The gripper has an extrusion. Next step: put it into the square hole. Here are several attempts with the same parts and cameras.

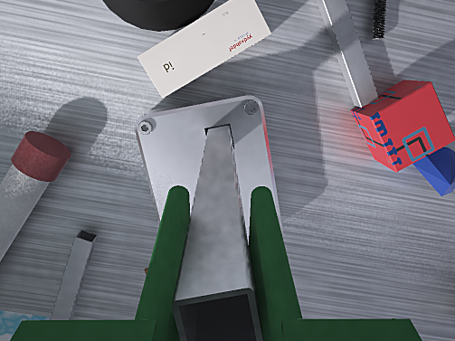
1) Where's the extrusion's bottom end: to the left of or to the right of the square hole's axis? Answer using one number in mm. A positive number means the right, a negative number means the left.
0

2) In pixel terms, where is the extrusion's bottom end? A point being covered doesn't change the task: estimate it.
x=220, y=137

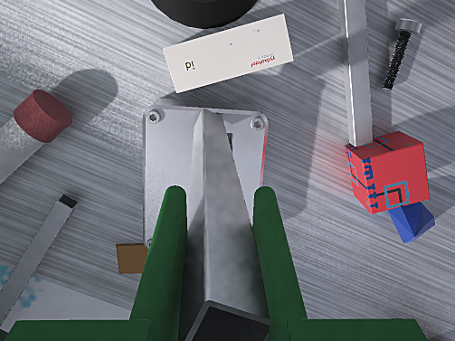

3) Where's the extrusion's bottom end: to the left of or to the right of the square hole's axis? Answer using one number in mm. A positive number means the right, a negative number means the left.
-5

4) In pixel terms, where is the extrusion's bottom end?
x=208, y=122
